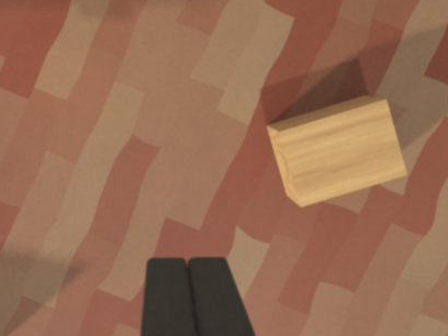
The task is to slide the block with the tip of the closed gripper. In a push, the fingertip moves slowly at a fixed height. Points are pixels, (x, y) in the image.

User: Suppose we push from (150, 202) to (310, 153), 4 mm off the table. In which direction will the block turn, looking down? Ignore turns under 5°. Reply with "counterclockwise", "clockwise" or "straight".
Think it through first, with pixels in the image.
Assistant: In the image, it goes mostly right.
The center of mass is at (334, 149). Projected to the push's height, it's at (330, 147).
The push's line passes through the center of mass.
Pushing right, through the center of mass, slides it with almost no turn.
Answer: straight
